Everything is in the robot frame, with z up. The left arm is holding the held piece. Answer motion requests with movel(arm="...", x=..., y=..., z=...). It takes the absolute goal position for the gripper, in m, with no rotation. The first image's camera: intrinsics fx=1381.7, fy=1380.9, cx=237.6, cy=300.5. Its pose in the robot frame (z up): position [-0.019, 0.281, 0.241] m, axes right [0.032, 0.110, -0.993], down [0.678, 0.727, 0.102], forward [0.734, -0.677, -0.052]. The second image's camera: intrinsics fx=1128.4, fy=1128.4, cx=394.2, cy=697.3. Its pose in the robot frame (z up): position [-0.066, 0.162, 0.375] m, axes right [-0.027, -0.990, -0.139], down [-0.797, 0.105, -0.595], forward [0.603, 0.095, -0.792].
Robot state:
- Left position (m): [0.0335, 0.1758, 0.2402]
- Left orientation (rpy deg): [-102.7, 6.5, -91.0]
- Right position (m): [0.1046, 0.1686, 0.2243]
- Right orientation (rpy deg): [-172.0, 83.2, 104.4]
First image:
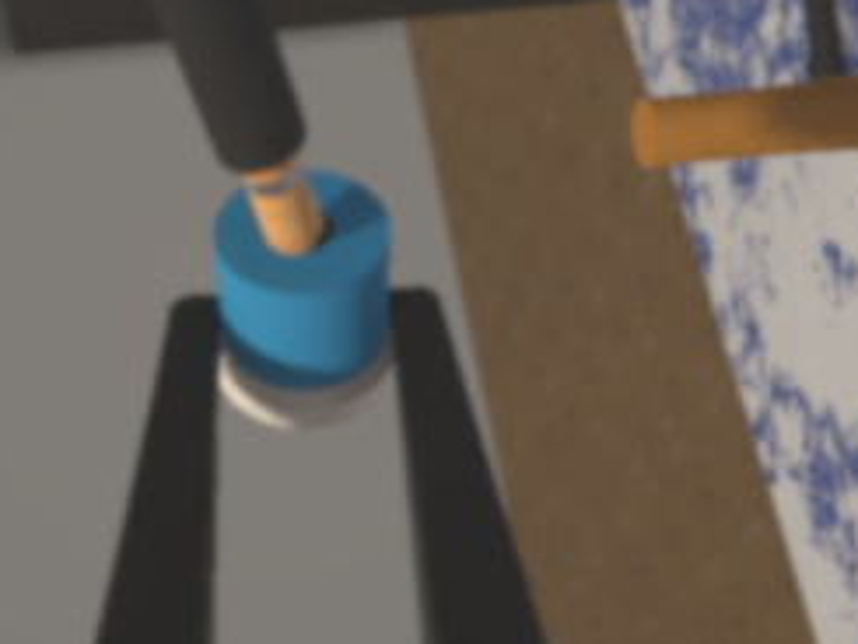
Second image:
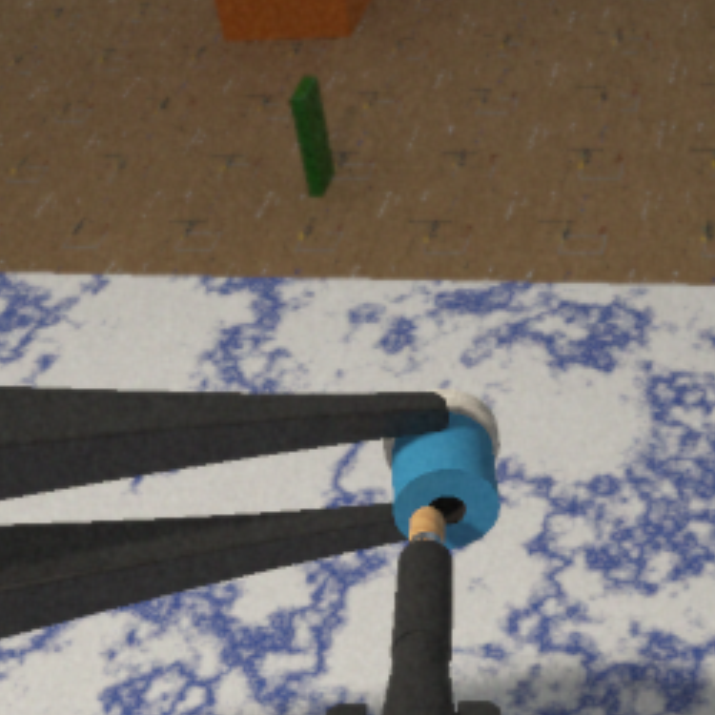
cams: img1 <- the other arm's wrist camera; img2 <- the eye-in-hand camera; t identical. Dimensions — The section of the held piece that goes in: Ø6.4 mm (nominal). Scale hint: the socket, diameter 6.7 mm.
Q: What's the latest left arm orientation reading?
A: [-102.7, 6.5, -91.0]
